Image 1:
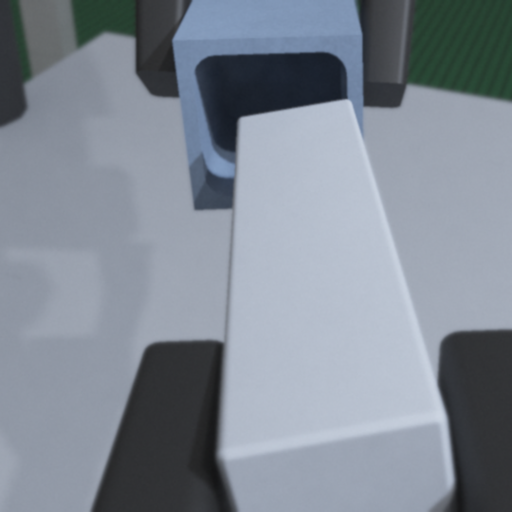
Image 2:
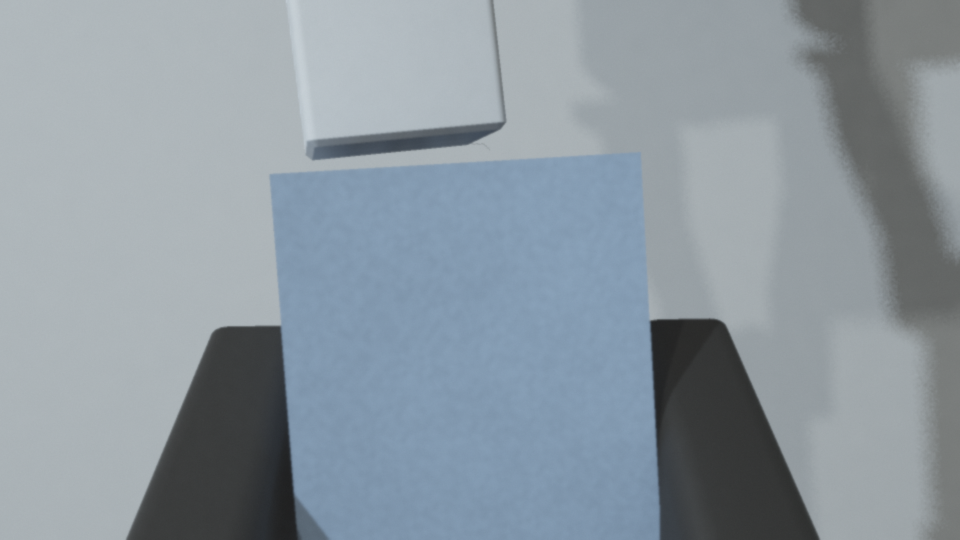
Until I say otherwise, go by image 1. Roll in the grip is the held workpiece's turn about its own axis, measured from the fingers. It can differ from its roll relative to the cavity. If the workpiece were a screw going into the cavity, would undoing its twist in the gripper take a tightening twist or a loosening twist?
It would take a tightening twist of 7.1 degrees.
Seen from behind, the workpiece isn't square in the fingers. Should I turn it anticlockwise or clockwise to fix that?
clockwise
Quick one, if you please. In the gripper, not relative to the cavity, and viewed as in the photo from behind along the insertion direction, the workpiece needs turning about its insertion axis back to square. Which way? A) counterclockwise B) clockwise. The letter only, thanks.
B
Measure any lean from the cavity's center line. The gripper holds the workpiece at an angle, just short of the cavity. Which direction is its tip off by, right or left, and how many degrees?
Left, 2.7 degrees
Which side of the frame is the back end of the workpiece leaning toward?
Right
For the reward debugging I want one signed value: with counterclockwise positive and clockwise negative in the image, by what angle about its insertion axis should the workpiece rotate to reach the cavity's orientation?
-7.1°
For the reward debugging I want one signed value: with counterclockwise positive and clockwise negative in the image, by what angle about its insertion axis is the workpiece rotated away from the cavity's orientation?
7.1°
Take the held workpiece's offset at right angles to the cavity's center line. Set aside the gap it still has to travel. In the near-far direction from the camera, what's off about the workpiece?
It's too far from the camera.
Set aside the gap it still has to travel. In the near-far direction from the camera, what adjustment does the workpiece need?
Move it nearer the camera.
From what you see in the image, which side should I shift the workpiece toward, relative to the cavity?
The left
